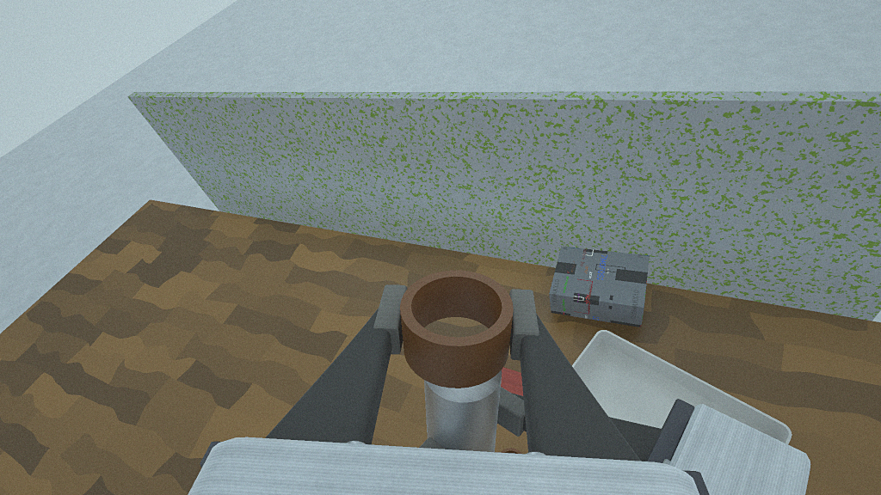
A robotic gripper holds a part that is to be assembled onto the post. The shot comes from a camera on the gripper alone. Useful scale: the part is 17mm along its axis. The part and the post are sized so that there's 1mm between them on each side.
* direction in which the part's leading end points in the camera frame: [0.02, 0.82, 0.57]
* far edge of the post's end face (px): (462, 341)
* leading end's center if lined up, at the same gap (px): (462, 358)
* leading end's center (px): (456, 346)
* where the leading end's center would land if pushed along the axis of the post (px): (456, 357)

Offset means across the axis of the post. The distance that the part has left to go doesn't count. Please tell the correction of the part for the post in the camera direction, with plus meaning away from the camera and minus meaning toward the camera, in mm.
-4.9 mm

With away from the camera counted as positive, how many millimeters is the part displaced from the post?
4.9 mm
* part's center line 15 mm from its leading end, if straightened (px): (456, 309)

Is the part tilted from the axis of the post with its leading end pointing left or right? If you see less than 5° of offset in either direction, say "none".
none
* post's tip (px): (462, 369)
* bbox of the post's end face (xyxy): [423, 341, 501, 402]

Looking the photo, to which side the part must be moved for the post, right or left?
Right

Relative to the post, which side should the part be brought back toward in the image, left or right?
Right

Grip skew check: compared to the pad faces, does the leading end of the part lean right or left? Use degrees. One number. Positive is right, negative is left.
0
